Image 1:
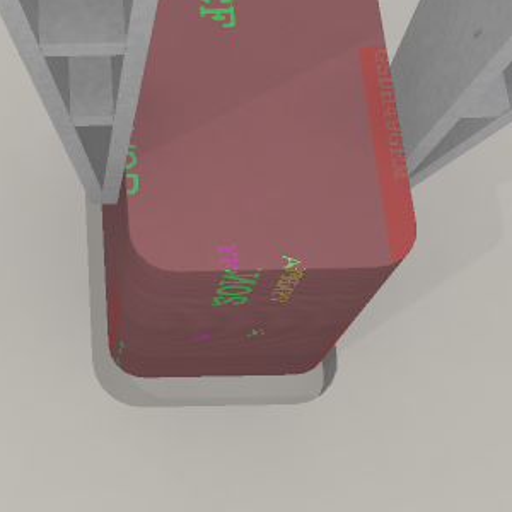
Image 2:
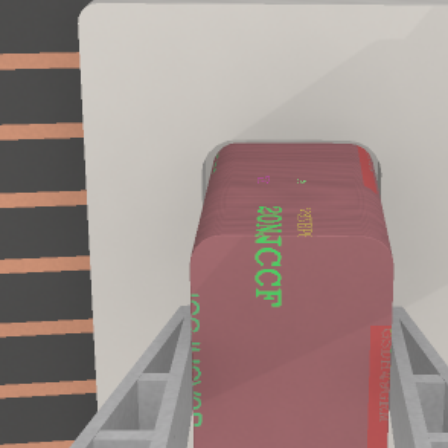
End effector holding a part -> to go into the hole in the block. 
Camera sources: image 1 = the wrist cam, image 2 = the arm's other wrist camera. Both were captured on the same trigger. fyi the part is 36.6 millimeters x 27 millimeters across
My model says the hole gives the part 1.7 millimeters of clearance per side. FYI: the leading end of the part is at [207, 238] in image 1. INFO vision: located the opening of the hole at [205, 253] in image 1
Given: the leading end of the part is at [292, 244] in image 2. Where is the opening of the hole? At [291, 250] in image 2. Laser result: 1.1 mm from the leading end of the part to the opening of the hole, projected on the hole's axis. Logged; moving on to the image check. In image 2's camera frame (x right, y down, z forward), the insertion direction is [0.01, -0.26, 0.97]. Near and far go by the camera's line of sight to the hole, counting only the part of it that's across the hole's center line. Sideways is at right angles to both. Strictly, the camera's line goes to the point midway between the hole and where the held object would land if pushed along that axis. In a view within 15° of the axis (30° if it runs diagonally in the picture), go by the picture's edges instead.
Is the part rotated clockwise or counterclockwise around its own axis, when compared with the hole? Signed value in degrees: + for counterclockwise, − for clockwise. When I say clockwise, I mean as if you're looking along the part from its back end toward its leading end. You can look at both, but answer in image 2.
0

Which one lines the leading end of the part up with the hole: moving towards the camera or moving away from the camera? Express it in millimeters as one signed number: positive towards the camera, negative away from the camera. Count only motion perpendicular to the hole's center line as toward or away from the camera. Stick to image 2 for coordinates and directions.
-1.6

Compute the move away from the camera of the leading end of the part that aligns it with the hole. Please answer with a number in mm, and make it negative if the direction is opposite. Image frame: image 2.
+1.6

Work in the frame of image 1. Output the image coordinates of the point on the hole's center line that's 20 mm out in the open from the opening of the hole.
[228, 188]

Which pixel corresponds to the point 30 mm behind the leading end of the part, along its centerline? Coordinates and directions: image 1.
[245, 130]

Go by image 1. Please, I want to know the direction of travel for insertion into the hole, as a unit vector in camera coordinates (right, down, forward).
[0.02, 0.40, 0.92]

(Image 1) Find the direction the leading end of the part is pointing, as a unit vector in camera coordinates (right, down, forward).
[0.02, 0.40, 0.92]

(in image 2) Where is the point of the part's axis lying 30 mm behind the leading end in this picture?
[291, 333]

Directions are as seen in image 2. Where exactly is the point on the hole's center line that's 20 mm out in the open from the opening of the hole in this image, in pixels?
[290, 306]

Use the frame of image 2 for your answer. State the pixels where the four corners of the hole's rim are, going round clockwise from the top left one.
[201, 139], [382, 140], [375, 354], [205, 353]

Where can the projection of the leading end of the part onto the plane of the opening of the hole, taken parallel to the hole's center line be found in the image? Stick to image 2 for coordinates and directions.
[292, 241]

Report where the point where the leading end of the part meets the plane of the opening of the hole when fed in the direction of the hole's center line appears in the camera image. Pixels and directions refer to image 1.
[206, 241]
